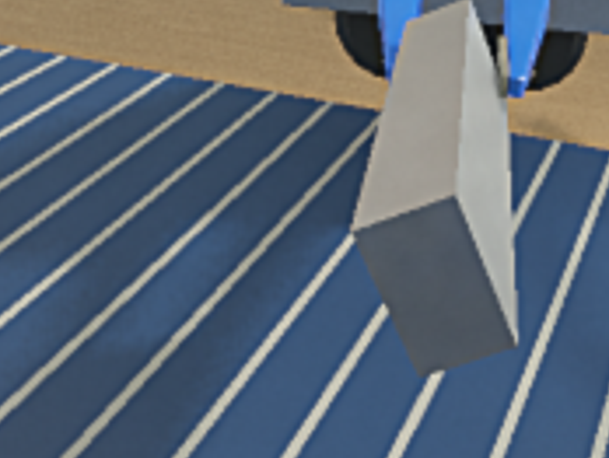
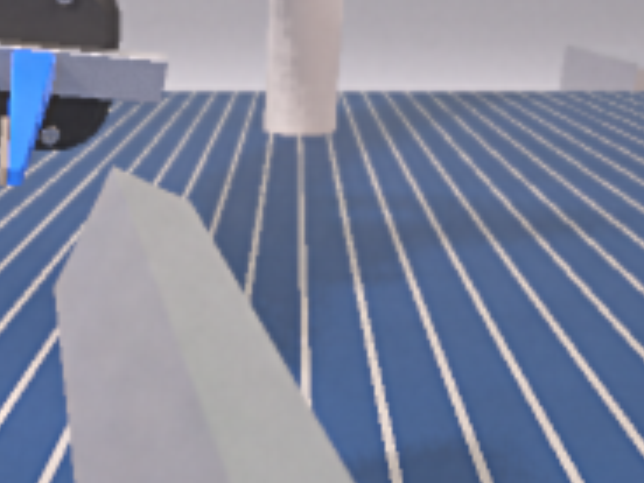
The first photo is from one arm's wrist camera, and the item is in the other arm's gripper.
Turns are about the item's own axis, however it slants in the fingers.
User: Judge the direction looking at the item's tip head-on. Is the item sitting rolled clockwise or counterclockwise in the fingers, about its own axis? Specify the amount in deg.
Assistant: counterclockwise, 25 deg

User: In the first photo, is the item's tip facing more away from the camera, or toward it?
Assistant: toward

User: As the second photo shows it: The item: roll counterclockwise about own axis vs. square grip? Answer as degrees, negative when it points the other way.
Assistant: -25
